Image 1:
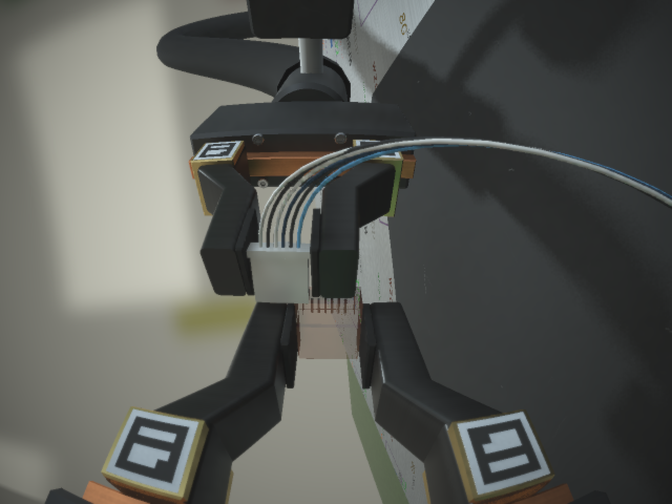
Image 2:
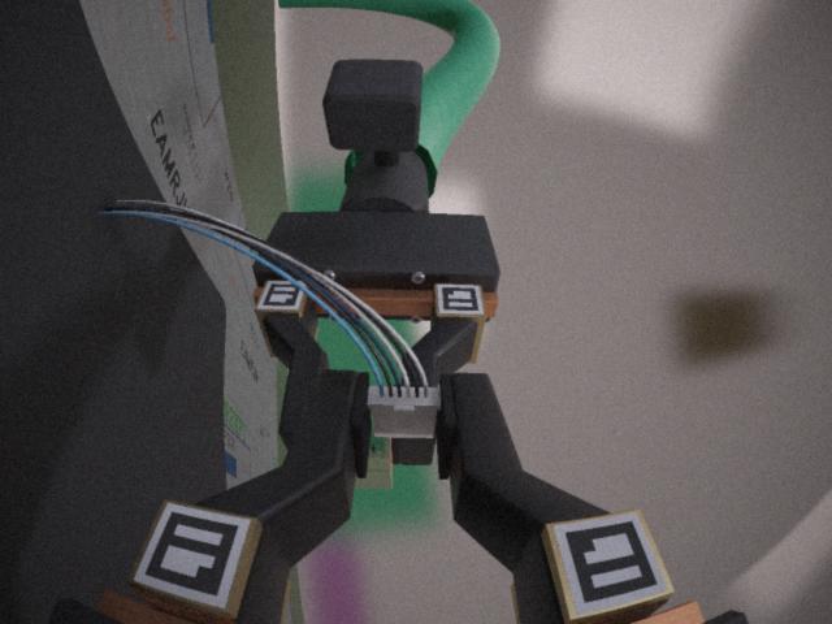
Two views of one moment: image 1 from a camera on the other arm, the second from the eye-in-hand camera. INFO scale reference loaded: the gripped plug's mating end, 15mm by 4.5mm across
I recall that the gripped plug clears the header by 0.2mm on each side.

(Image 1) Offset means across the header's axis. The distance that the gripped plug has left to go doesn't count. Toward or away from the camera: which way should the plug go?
Away from the camera
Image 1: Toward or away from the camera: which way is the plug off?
Toward the camera
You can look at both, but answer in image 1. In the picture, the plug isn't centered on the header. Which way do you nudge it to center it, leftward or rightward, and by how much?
Rightward, 13.3 mm
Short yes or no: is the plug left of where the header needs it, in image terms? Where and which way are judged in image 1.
Yes
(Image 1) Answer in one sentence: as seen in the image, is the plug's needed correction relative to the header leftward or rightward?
Its needed correction is rightward.
